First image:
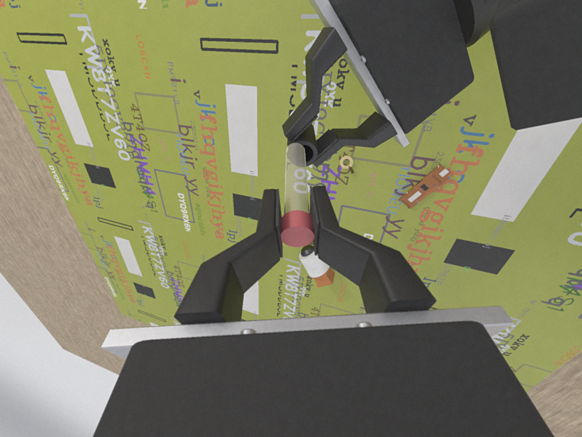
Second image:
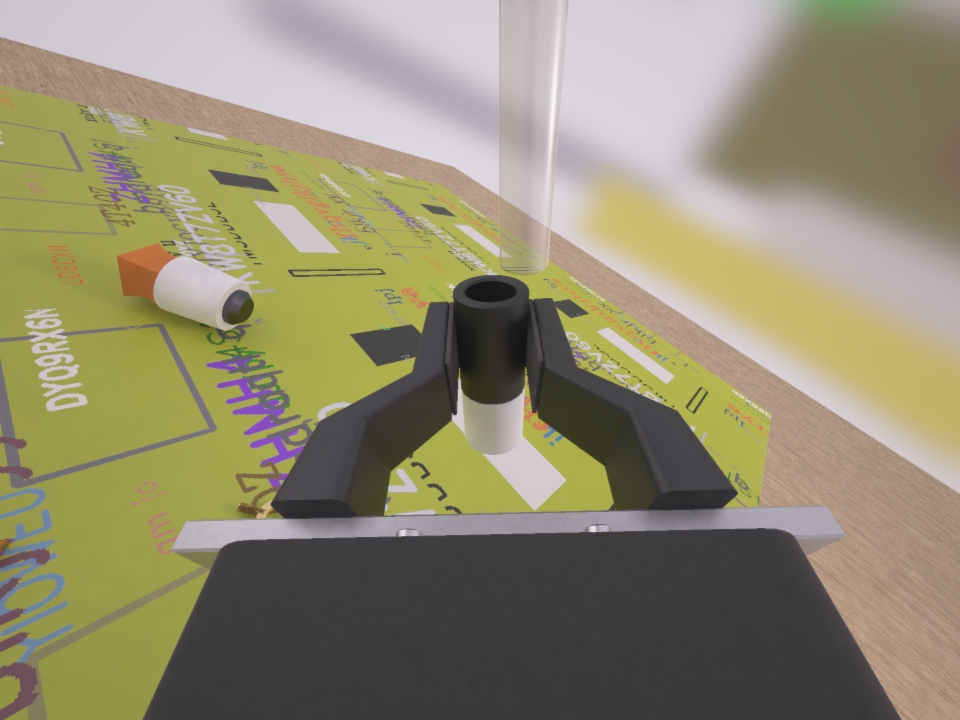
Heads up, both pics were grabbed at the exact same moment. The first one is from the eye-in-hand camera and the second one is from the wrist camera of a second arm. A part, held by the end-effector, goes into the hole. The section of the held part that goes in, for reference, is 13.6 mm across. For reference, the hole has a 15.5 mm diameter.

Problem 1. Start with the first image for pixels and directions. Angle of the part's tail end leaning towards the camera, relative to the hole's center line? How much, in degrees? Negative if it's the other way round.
0
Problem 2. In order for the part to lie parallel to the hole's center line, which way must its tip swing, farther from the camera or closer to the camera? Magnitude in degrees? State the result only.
0°
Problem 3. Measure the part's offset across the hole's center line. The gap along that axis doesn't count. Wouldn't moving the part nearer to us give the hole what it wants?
No
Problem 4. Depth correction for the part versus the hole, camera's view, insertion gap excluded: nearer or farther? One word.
farther
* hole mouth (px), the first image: (303, 154)
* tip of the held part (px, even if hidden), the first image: (295, 150)
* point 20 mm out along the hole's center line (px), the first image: (304, 169)
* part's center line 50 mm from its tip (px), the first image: (296, 197)
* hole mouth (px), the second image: (490, 289)
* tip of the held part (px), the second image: (523, 266)
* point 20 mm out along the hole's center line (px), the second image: (489, 219)
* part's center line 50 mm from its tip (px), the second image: (532, 31)
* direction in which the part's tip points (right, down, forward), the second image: [0.04, 0.81, 0.59]
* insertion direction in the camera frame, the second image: [0.04, 0.81, 0.59]
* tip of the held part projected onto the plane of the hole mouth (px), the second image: (522, 289)
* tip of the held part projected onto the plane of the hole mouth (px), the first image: (295, 146)
